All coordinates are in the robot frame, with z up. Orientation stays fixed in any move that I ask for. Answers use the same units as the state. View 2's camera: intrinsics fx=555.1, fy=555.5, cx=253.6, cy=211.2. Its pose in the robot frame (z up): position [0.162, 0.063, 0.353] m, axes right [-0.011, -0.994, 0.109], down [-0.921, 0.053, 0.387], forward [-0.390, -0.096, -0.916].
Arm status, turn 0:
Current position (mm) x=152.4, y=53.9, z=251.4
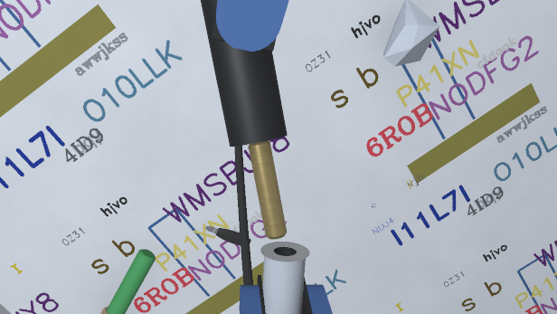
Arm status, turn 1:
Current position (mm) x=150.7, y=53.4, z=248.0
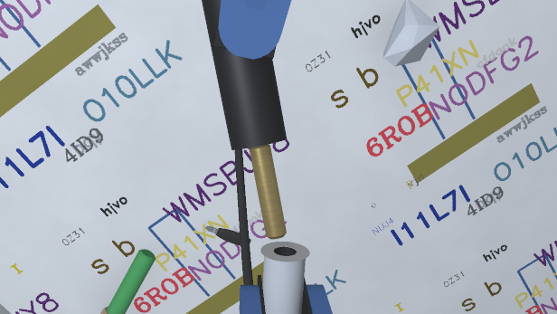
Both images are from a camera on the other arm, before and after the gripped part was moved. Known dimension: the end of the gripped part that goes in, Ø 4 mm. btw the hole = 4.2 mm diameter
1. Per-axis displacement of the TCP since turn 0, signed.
x=-1.7, y=-0.5, z=-3.4
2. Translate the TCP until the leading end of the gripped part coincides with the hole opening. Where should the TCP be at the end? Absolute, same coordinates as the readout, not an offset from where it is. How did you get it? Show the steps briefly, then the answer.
Now at x=150.7, y=53.4, z=248.0
Move by x=-0.6, y=-0.8, z=4.9
x: 150.7 - 0.6 = 150.1
y: 53.4 - 0.8 = 52.6
z: 248.0 + 4.9 = 252.9
Final answer: x=150.1, y=52.6, z=252.9
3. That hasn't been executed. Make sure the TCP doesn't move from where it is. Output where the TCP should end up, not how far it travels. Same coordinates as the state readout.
x=150.7, y=53.4, z=248.0
